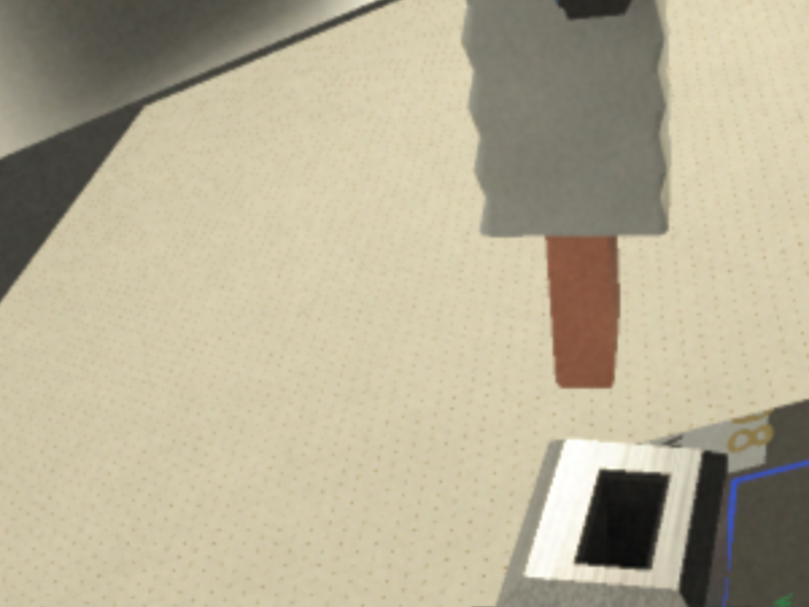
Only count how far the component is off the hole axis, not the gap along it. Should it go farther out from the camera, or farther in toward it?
Farther in toward the camera, 5 mm.
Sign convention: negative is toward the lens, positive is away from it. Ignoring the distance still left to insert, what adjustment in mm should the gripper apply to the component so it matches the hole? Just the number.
-5
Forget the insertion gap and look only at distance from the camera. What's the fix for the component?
Move it toward the camera.
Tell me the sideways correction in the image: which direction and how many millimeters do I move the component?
Right, 3 mm
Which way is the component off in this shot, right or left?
It's off to the left.
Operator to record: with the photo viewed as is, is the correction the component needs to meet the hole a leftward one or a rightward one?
Rightward
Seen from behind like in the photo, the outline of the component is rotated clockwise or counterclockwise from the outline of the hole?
counterclockwise
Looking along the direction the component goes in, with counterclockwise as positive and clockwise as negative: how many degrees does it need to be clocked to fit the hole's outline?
-7°
